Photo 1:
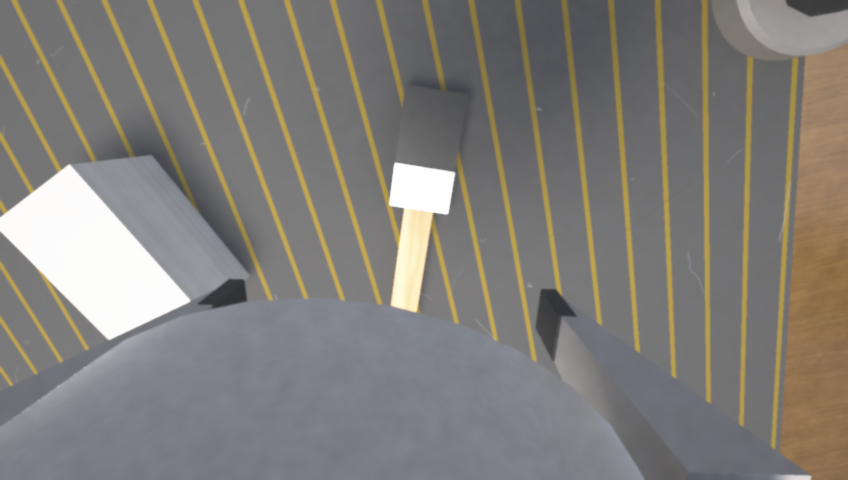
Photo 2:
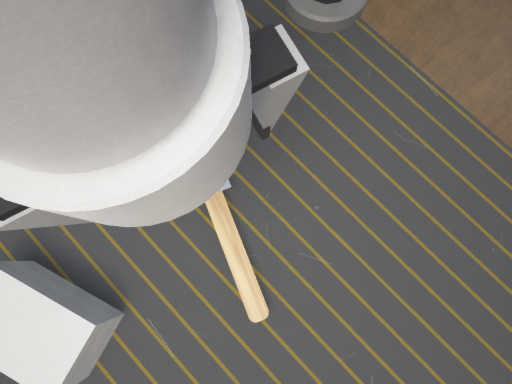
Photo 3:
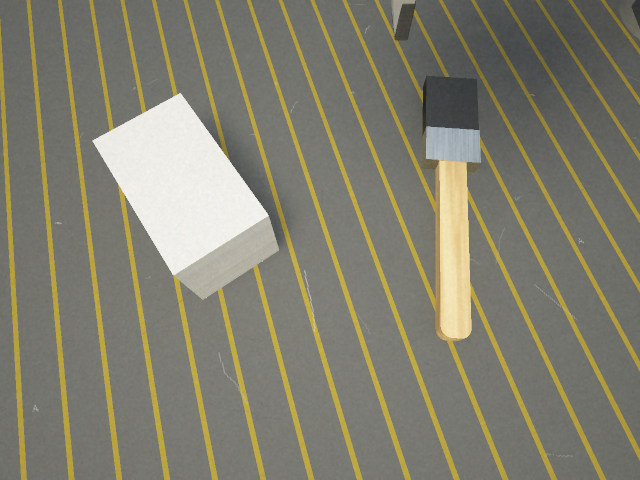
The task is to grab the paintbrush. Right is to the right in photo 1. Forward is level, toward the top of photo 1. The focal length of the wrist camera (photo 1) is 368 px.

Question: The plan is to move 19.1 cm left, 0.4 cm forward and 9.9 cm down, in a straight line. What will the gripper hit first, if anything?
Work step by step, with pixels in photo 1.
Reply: Path of the gripper's tip: (392, 304) to (83, 216)
Height above the table: 13.1 cm to 3.2 cm
After 16.1 cm, a finger hits the block at (28, 214).
Answer: The block
